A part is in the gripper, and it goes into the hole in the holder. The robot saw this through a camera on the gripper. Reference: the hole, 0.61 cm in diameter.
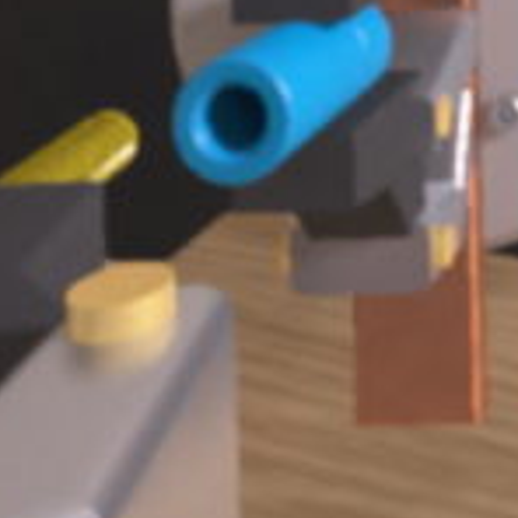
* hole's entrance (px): (231, 121)
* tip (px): (109, 140)
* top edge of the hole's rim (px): (232, 86)
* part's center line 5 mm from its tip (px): (79, 162)
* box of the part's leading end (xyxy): [80, 111, 137, 169]
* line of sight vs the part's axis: 30 deg
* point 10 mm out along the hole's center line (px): (180, 156)
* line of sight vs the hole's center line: 27 deg
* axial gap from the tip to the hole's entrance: 9 mm
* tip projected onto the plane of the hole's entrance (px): (162, 108)
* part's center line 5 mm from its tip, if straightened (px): (76, 159)
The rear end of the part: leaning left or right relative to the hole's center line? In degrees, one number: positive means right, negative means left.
2
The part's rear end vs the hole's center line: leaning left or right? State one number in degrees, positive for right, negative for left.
2
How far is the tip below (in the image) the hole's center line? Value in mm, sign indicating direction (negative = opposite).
-1
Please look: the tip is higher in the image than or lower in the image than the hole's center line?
higher
